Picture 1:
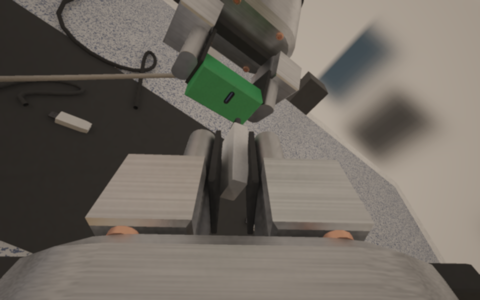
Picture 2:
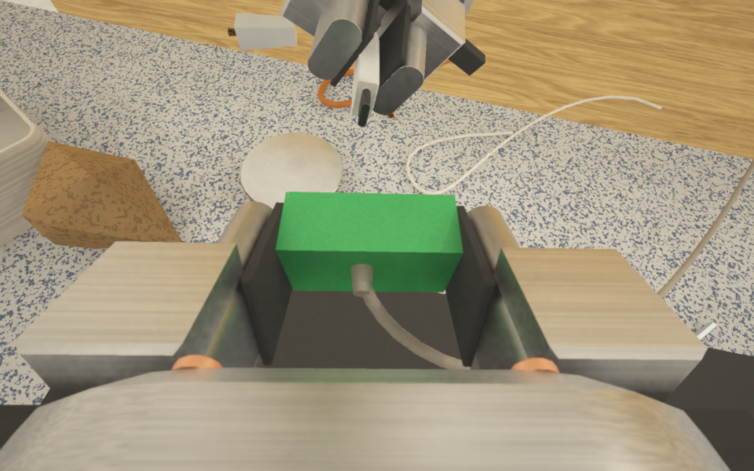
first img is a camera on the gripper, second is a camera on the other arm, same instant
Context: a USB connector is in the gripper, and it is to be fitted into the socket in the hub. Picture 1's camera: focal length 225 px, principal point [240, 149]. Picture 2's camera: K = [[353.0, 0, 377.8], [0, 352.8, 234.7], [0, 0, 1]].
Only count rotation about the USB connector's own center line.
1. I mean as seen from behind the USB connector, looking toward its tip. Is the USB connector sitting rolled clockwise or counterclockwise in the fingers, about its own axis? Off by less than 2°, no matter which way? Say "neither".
clockwise

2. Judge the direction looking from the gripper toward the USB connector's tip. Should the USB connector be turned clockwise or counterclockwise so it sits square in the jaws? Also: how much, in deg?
23° counterclockwise

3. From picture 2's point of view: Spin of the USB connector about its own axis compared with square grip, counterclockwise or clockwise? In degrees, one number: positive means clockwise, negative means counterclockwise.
-23
